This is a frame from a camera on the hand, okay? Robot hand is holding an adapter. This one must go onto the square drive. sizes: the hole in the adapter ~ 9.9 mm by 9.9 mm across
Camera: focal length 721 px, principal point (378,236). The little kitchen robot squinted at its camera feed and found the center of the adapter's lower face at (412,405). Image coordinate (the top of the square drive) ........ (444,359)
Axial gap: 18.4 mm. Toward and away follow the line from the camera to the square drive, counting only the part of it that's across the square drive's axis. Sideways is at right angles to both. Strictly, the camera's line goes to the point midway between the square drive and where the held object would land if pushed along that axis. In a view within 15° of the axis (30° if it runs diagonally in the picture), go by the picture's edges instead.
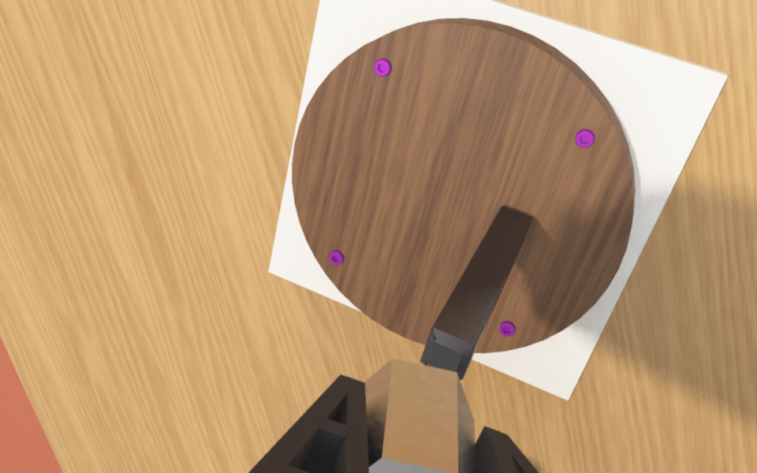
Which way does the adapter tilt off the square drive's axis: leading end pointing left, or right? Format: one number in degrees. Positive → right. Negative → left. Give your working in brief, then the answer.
Leading end at (412,405)
10 mm back along its center line: (409,447)
If it were straight, that would be at (393,441)
The difference has a component of 17.0 px right
At about 6.11 px/mm, that's 17.0 / 6.11 = 2.8 mm
Its back end leans asin(2.8 / 10) = 16° that way, so its leading end points left
So: -16

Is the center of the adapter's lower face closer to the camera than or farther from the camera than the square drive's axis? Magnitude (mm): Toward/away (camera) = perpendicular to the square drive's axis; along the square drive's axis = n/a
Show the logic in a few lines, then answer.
Leading end at (412,405), square drive at (444,359)
Gap along the axis ≈ 18.4 mm
Pushed straight on, it lands at (441,350)
Its miss has a component of 5.8 px closer to the camera
Scale that way ≈ 4.02 px/mm
Offset = 5.8 / 4.02 = 1.4 mm
So: closer, 1.4 mm

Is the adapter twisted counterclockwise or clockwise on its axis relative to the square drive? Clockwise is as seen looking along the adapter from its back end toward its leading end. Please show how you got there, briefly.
Across its leading end, its midline runs from (371,375) to (451,435)
Matched to the square drive, that would run from (358,393) to (465,418)
So it's rolled about 28° clockwise
So: clockwise
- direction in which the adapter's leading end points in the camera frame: [0.09, -0.49, 0.87]
